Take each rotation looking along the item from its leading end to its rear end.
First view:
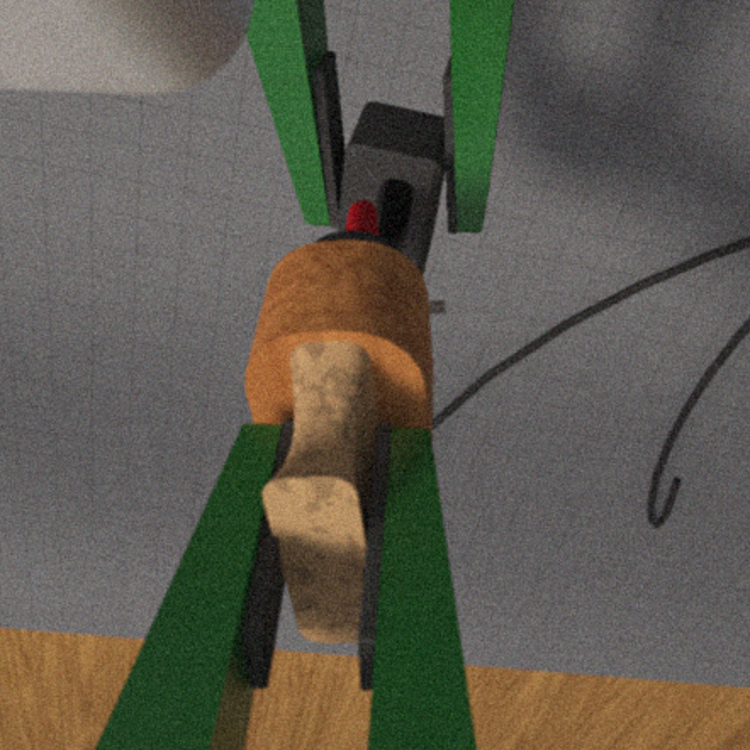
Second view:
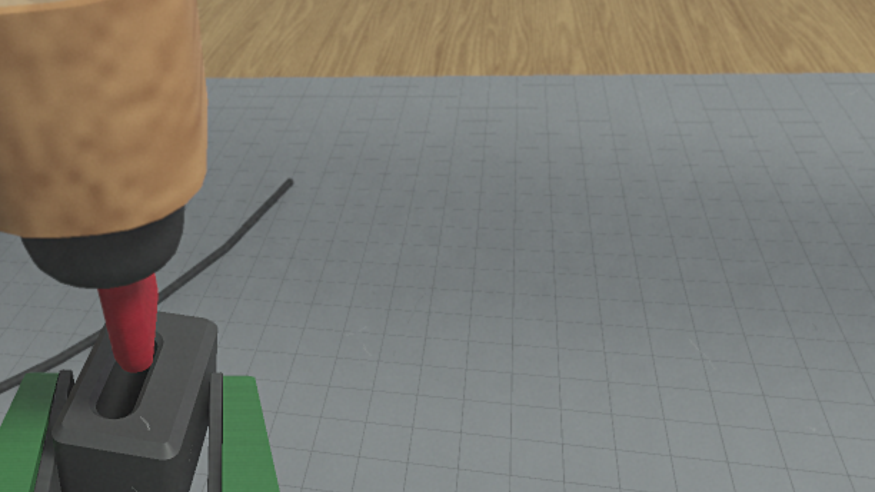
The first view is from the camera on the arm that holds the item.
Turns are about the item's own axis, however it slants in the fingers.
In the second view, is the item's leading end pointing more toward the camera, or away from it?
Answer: away
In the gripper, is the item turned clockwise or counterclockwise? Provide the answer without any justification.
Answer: clockwise
